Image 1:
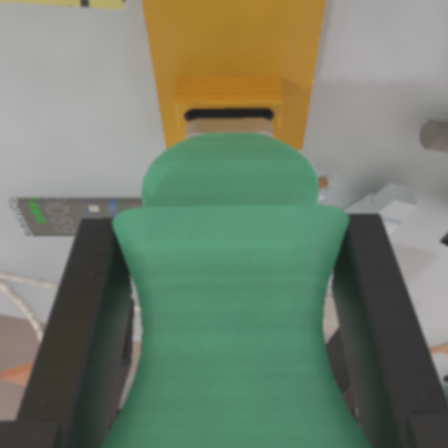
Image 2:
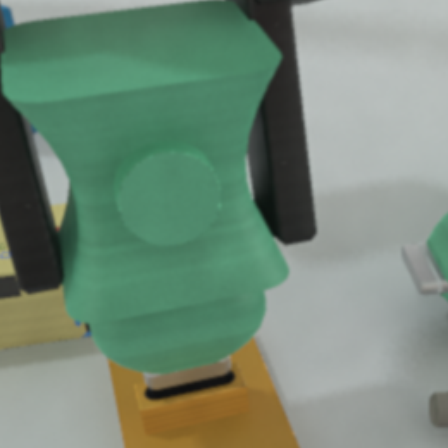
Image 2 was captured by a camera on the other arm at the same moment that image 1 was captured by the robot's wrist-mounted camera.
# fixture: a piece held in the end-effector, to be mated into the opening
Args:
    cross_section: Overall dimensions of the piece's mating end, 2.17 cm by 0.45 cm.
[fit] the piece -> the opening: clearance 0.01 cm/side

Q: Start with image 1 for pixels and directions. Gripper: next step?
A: It's lined up and straight, so slide it straight in.
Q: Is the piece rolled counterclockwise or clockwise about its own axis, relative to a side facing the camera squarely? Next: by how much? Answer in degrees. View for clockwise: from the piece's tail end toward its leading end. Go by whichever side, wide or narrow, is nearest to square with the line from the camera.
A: 0 degrees
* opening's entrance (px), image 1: (229, 115)
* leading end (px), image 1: (229, 124)
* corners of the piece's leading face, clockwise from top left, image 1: (189, 119), (269, 118), (268, 128), (190, 130)
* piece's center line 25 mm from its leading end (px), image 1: (230, 208)
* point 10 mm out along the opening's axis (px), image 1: (229, 146)
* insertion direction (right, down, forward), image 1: [-0.02, -0.80, 0.59]
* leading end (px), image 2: (189, 376)
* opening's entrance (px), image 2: (190, 384)
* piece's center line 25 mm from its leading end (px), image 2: (175, 295)
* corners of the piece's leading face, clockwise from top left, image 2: (147, 379), (226, 362), (230, 373), (150, 390)
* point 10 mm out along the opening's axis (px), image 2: (185, 354)
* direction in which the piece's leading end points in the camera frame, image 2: [0.03, 0.73, 0.68]
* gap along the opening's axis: 3 mm
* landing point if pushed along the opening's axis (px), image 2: (190, 384)
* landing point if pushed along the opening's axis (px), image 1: (229, 115)
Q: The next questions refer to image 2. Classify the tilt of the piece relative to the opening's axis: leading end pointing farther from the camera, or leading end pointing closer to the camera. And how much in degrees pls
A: 0 degrees
